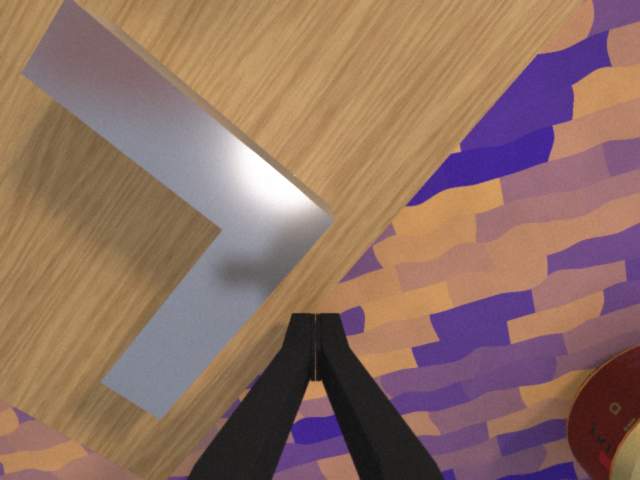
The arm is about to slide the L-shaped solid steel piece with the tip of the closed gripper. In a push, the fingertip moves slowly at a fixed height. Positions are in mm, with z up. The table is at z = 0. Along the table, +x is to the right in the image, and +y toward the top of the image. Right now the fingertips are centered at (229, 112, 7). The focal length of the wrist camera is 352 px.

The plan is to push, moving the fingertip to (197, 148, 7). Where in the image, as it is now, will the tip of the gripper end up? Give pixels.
(234, 248)

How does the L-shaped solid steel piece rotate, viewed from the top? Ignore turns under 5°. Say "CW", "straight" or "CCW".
straight

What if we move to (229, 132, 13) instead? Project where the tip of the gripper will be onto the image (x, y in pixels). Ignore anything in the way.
(315, 290)

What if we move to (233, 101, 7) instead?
(323, 349)

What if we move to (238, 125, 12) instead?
(335, 304)
